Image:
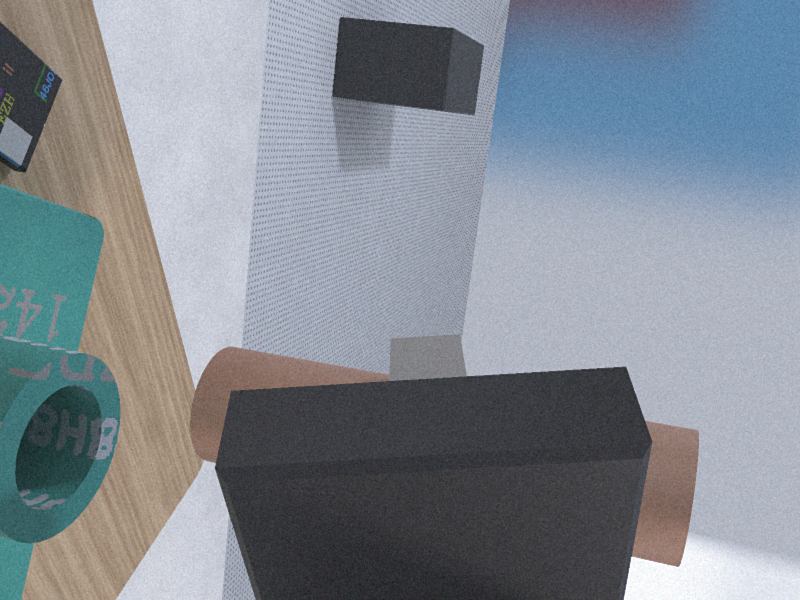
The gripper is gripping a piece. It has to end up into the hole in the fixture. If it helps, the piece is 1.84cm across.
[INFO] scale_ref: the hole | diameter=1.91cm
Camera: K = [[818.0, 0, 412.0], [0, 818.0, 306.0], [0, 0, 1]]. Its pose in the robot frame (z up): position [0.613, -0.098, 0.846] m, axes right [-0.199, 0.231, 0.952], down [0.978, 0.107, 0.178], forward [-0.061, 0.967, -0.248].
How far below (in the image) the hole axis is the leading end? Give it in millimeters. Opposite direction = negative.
-12.2

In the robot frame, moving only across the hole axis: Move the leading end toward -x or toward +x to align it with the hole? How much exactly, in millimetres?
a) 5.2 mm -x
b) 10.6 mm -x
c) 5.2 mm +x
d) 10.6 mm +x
d

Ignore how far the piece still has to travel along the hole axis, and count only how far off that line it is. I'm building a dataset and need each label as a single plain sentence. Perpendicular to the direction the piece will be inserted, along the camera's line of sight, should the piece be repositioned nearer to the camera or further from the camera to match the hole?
It should be repositioned nearer to the camera.

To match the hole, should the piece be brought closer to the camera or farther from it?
Closer

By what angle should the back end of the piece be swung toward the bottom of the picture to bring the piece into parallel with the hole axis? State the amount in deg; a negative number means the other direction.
1

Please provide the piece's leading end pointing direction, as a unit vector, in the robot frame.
[0.03, 0.03, -1.00]

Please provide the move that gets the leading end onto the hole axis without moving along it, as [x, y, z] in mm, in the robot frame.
[10.6, -10.9, 0.0]

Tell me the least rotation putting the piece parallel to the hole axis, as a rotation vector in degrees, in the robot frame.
[-2, 2, 0]

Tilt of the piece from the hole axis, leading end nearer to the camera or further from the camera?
Further

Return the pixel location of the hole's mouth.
(61,446)

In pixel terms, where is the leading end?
(222,403)

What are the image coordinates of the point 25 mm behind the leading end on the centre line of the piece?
(368,433)

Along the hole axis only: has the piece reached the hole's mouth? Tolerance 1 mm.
No

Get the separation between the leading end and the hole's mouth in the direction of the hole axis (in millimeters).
19.1 mm

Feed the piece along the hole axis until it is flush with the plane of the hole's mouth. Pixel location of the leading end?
(118,379)

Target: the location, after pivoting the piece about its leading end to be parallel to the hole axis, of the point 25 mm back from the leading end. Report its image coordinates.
(369,437)

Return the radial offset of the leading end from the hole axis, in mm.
15.2 mm
